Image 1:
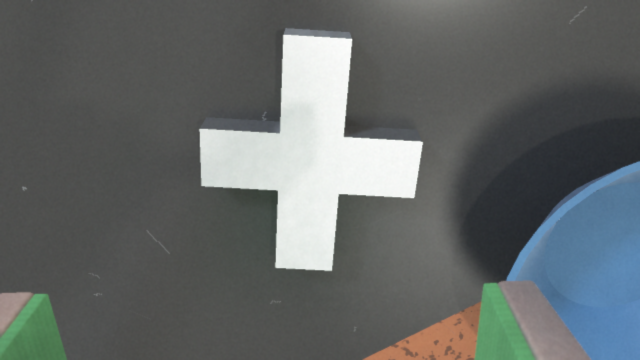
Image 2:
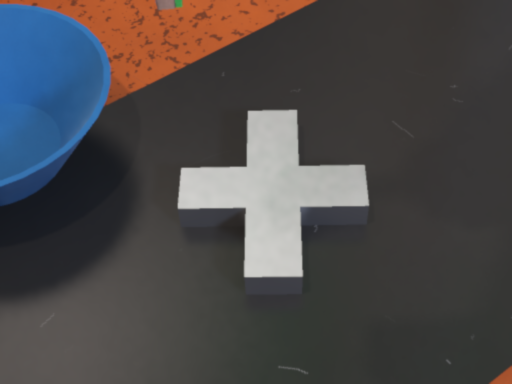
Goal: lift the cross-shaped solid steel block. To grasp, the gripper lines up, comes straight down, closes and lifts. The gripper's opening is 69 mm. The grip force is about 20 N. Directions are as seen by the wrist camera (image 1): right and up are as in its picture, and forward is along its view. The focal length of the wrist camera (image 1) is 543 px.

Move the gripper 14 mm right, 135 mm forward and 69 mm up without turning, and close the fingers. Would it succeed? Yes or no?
Yes

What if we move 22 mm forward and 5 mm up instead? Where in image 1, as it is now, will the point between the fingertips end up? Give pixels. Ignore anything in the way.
[279, 288]

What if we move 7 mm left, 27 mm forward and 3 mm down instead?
[248, 320]

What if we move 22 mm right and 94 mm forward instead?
[360, 261]

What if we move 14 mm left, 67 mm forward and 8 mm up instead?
[243, 247]

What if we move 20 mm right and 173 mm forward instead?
[343, 236]
